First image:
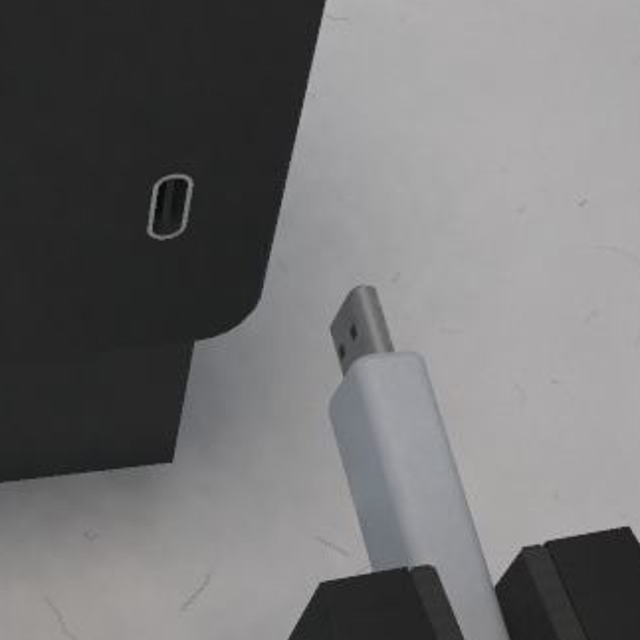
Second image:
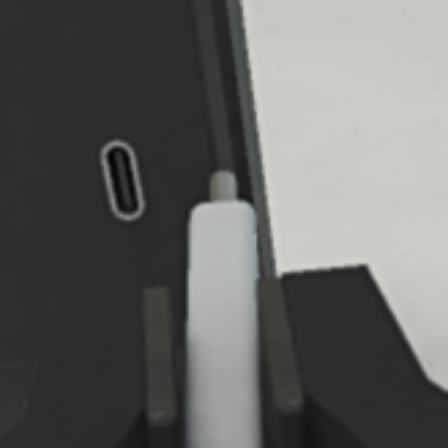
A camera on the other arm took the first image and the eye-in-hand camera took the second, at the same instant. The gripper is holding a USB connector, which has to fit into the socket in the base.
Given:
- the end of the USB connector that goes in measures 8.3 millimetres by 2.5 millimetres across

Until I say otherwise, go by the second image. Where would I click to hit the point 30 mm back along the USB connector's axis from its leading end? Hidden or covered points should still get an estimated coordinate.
(226, 405)
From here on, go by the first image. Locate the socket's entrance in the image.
(169, 206)
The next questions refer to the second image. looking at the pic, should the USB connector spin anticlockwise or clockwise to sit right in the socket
anticlockwise
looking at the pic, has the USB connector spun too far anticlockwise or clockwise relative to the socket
clockwise
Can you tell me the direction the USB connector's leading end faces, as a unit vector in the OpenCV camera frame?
[0.02, -0.70, 0.71]
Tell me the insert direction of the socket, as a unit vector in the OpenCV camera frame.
[0.05, -0.60, 0.80]
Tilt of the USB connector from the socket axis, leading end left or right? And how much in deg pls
Left, 3 degrees
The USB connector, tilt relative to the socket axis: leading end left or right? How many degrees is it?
Left, 3 degrees
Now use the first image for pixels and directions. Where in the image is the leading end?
(351, 306)
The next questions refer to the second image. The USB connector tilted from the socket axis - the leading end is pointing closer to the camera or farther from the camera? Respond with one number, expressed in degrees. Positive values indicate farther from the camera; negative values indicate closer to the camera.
-7
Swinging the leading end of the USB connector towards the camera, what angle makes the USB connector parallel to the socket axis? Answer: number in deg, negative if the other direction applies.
-7
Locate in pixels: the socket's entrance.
(122, 181)
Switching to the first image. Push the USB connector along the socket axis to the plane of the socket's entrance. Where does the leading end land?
(308, 174)
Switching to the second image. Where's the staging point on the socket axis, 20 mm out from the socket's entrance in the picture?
(104, 266)
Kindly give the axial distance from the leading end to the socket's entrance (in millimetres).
14.9 mm
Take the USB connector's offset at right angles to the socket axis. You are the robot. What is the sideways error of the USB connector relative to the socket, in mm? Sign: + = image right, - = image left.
+11.2 mm
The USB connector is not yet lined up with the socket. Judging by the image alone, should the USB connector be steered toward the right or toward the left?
Toward the left
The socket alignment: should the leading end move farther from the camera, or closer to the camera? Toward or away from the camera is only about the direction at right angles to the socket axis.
Farther
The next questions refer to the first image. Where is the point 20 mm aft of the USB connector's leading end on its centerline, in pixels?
(414, 522)
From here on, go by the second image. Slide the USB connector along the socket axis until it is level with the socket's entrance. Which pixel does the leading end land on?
(229, 145)
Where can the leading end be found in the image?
(225, 205)
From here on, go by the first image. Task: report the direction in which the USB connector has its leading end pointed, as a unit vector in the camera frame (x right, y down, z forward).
[-0.14, -0.85, 0.51]
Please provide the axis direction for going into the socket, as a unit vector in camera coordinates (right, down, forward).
[-0.12, -0.77, 0.63]
